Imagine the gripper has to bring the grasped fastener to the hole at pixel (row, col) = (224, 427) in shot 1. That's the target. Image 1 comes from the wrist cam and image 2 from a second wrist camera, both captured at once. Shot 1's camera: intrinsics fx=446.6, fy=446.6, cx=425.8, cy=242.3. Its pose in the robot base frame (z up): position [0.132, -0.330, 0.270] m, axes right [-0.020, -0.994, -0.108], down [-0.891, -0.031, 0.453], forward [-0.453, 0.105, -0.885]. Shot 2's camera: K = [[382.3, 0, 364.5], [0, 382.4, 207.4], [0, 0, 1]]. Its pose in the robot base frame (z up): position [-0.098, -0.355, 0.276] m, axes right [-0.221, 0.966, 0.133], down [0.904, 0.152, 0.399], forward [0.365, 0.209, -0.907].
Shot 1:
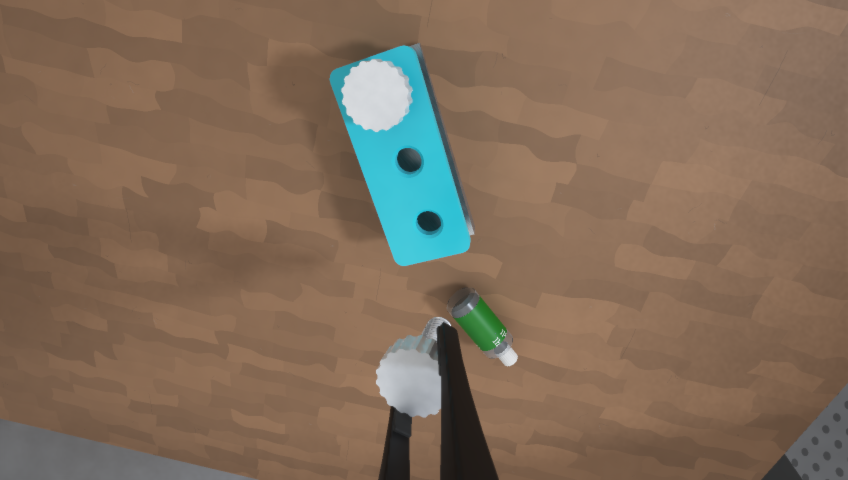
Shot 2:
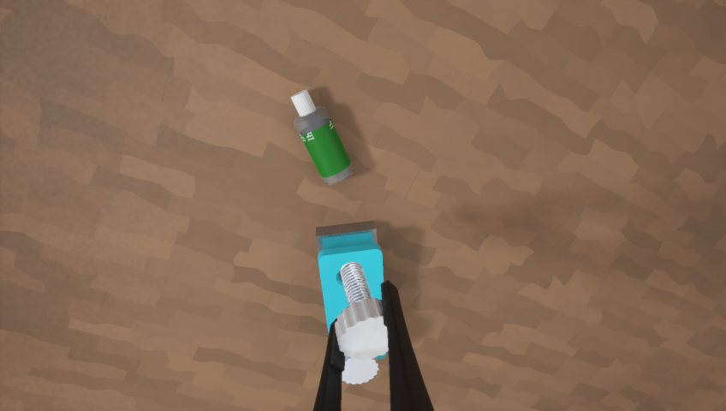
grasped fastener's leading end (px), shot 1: (439, 328)
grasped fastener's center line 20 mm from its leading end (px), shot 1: (428, 350)
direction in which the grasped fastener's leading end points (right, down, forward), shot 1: [0.25, -0.29, 0.92]
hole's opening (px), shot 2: (348, 277)
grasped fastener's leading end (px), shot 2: (351, 269)
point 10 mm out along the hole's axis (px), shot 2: (349, 287)
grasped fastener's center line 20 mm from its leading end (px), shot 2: (359, 298)
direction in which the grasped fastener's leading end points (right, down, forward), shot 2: [-0.23, -0.56, 0.80]
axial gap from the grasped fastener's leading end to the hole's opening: 39.8 mm
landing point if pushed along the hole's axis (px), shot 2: (344, 229)
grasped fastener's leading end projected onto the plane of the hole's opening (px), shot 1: (447, 286)

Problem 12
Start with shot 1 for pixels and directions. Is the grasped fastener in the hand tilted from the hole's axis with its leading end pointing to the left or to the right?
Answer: right

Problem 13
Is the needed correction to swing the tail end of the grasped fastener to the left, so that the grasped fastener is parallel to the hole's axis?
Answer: no

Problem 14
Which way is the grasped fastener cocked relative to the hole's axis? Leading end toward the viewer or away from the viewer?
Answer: away

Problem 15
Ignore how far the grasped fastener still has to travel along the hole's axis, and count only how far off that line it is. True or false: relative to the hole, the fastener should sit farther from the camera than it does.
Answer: False

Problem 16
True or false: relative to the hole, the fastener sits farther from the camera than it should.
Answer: True

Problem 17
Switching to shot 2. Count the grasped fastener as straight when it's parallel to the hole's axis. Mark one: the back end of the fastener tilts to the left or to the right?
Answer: right

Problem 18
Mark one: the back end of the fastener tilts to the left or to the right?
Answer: right

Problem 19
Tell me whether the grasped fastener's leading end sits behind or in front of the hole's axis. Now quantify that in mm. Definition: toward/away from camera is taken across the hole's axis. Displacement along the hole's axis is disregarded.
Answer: in front, 36.5 mm
